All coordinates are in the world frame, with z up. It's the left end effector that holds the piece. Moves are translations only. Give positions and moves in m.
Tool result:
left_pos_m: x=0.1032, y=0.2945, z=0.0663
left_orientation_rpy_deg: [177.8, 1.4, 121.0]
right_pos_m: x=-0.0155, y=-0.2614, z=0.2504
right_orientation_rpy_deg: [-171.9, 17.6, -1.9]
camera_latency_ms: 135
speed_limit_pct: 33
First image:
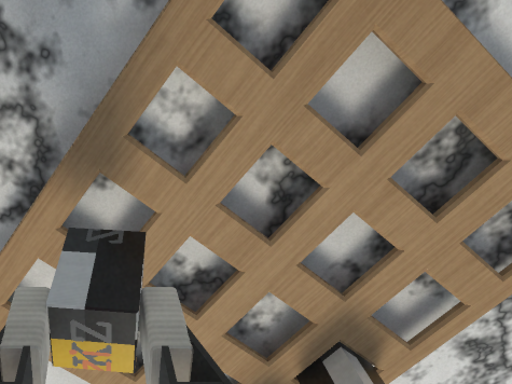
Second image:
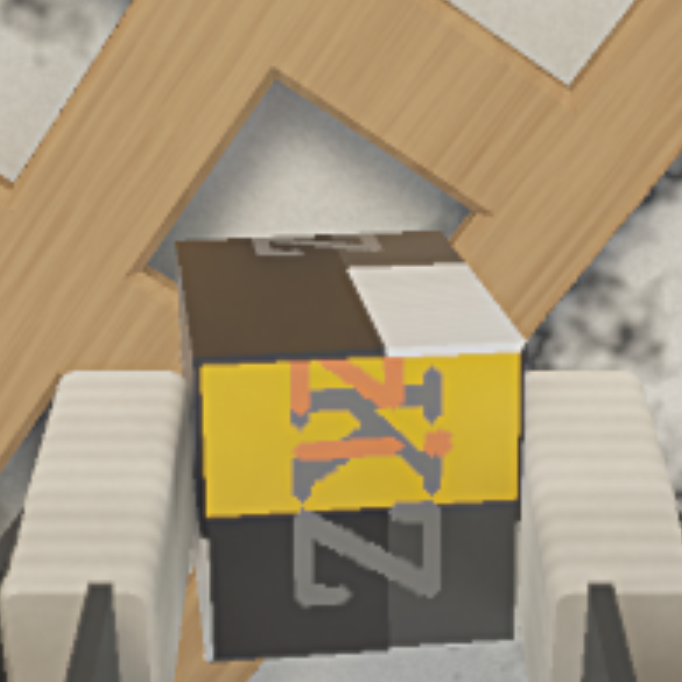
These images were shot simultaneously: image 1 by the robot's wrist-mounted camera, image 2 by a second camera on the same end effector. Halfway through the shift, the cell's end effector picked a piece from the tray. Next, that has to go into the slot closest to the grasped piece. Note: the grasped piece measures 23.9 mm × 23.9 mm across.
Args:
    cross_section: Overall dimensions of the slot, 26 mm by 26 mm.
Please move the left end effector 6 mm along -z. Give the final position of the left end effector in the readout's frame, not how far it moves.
x=0.1032, y=0.2945, z=0.0603
